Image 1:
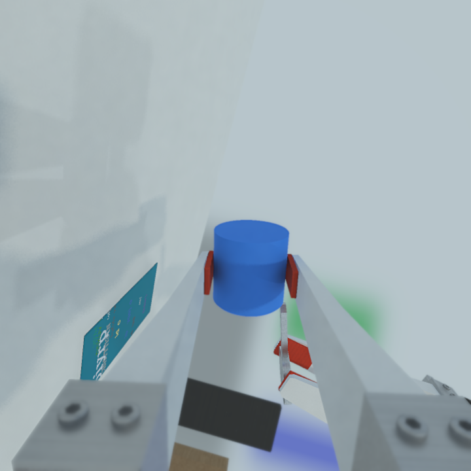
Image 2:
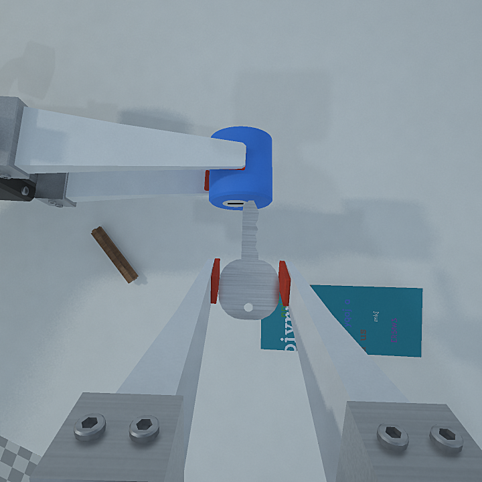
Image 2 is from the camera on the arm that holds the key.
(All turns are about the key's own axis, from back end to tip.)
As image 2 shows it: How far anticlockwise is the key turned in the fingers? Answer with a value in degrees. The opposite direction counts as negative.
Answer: 0
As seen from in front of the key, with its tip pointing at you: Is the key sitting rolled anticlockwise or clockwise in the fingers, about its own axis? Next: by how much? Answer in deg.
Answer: 0°
